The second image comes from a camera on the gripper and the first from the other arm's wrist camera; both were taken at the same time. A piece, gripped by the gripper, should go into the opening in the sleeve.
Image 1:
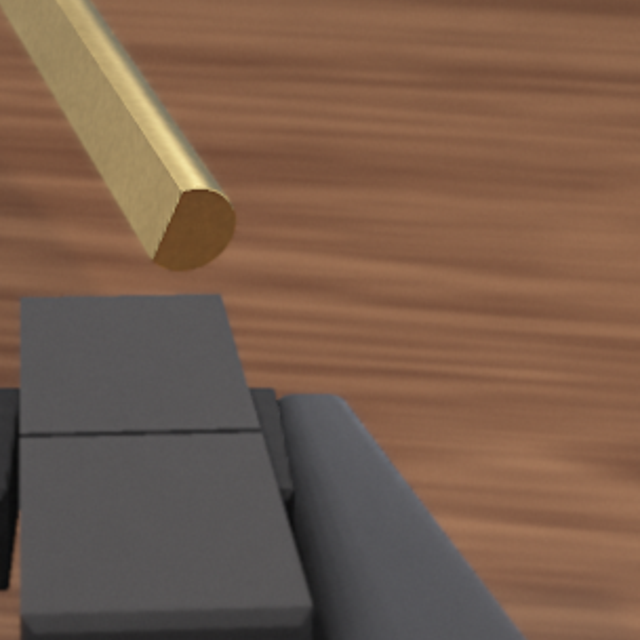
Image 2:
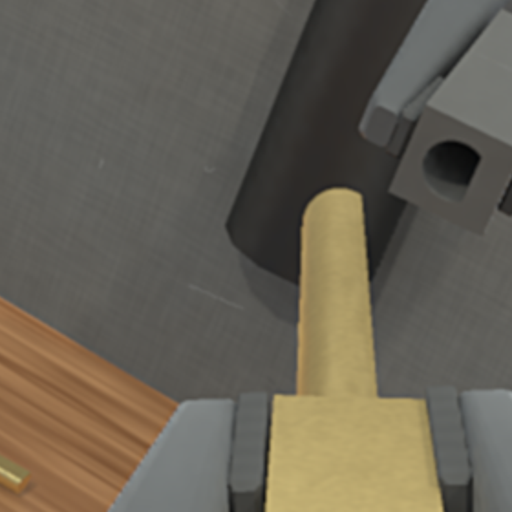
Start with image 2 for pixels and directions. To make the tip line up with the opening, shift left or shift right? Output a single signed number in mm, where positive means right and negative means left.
5.7

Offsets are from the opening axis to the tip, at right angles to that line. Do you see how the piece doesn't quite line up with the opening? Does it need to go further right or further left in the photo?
It needs to go further right.

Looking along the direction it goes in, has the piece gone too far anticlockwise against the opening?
Yes

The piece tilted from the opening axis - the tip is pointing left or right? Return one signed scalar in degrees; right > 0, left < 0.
-18

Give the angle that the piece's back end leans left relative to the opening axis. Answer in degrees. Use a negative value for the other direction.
-18

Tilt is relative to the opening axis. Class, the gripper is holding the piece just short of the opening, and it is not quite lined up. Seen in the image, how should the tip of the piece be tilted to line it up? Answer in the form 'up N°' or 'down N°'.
up 8°

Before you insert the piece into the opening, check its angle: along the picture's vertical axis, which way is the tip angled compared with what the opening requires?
Down

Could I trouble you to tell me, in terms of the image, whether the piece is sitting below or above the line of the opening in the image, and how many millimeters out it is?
Above, 3.9 mm

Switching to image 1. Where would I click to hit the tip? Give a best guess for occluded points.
[190, 230]

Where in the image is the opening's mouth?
[121, 388]

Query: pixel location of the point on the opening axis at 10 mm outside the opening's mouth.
[114, 331]

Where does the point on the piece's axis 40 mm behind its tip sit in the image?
[51, 14]

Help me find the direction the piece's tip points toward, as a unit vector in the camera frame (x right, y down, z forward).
[0.30, 0.50, -0.81]

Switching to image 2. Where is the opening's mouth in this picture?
[454, 171]

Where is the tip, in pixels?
[339, 223]

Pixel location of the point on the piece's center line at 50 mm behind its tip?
[345, 413]

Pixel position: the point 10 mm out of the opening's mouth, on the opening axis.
[432, 203]

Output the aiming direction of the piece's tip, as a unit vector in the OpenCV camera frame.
[0.01, -0.29, 0.96]

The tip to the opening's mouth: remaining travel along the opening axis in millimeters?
26.8 mm

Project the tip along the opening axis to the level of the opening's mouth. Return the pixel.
[409, 134]

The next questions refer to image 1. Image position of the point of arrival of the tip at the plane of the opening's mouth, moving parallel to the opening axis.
[226, 360]

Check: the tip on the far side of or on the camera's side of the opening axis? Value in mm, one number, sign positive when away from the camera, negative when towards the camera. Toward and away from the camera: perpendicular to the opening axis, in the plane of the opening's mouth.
-0.5
